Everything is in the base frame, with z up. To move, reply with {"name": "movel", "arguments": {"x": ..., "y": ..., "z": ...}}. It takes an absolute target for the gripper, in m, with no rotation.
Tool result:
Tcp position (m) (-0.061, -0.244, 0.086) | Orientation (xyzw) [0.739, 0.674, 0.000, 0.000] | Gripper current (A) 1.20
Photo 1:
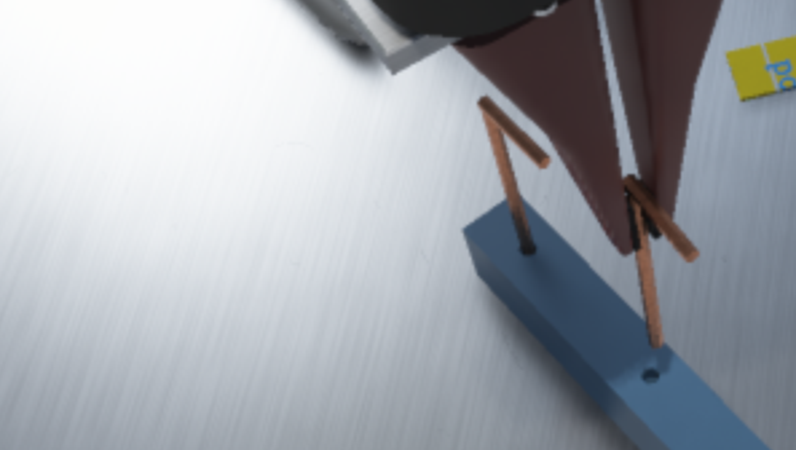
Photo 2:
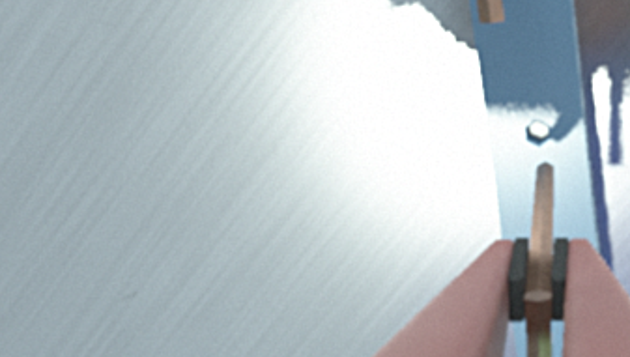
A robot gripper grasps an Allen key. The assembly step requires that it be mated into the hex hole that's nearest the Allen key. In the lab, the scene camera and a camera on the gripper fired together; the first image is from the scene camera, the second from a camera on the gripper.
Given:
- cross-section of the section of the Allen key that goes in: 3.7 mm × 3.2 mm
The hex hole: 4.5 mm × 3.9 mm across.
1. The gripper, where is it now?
(-0.061, -0.244, 0.086)
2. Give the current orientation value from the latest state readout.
[0.739, 0.674, 0.000, 0.000]
